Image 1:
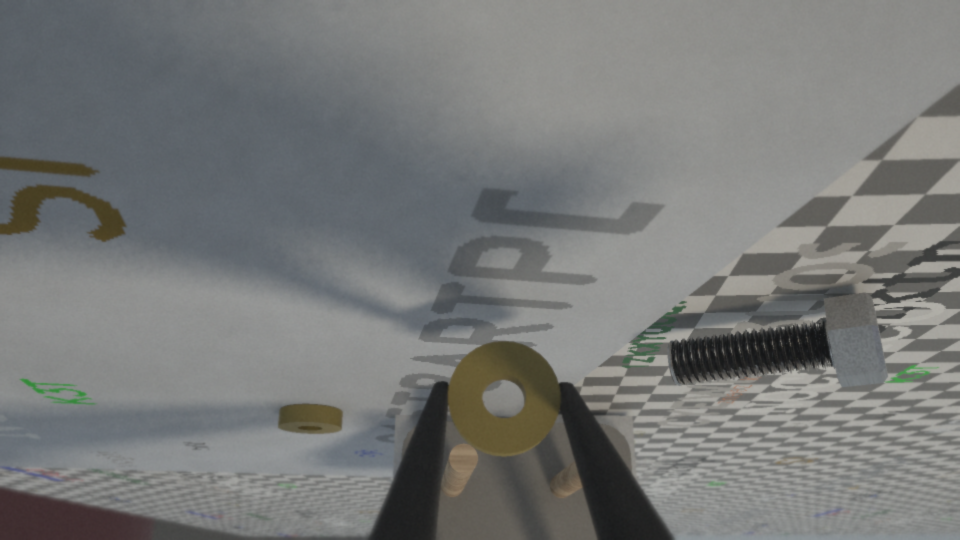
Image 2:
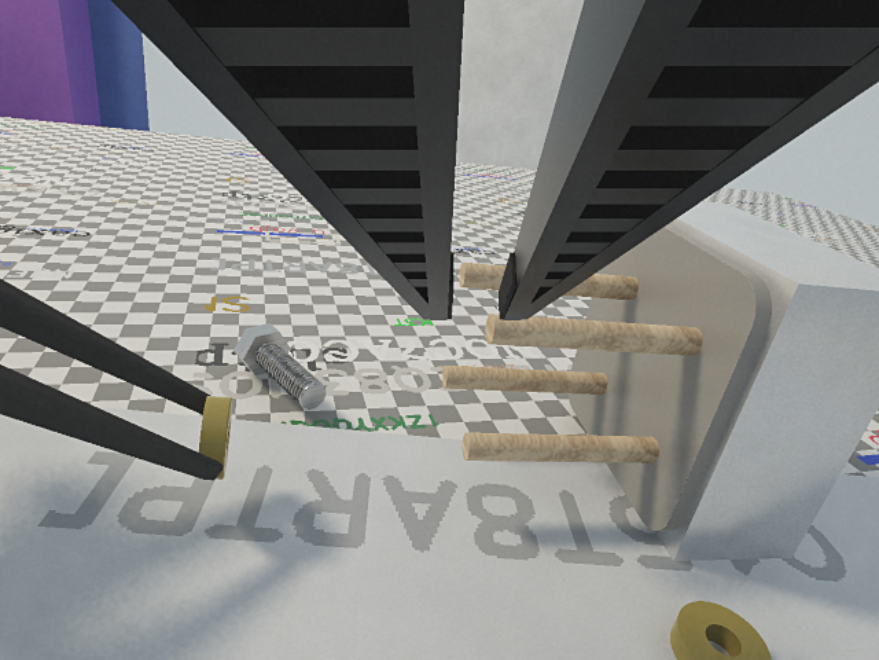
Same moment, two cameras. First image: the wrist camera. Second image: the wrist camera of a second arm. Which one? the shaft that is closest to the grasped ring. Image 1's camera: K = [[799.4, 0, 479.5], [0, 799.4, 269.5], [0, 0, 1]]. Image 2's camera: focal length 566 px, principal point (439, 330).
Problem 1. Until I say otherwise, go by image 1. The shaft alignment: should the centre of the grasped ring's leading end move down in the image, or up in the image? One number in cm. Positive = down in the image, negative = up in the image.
0.12
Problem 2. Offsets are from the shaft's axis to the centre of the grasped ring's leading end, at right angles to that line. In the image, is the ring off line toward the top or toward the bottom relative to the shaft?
Toward the top
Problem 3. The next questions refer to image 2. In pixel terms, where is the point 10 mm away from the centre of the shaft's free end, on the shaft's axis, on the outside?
(427, 445)
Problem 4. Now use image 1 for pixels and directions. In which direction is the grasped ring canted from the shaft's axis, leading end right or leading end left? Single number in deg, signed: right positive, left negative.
4
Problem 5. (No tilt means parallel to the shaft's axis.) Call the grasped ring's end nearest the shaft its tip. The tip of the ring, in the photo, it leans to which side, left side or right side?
right
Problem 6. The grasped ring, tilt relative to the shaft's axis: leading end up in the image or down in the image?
Up
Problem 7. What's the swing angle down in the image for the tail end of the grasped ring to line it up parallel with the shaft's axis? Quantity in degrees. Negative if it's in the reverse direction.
-4
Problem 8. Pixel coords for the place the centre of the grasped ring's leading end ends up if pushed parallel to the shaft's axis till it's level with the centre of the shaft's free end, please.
(476, 453)
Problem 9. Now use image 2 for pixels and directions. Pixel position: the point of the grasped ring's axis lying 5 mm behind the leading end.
(206, 437)
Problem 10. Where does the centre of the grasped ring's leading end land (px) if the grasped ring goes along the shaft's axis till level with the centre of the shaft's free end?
(462, 442)
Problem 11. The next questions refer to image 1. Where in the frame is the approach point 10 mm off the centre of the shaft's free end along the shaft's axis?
(466, 451)
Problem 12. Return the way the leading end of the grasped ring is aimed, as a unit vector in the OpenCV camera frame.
[-0.01, 0.31, 0.95]
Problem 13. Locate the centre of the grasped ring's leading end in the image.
(503, 400)
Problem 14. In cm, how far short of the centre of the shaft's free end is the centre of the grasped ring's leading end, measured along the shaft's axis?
5.85 cm
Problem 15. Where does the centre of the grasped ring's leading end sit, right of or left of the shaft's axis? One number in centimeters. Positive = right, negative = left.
0.32
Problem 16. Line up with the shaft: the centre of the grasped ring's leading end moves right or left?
Left
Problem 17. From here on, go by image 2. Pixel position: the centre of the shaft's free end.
(465, 446)
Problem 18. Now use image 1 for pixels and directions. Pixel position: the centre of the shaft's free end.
(463, 458)
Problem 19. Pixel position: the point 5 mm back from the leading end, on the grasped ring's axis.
(504, 396)
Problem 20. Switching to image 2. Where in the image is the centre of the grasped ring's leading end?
(228, 437)
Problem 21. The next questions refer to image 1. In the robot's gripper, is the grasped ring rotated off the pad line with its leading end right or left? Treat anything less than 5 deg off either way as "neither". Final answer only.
neither
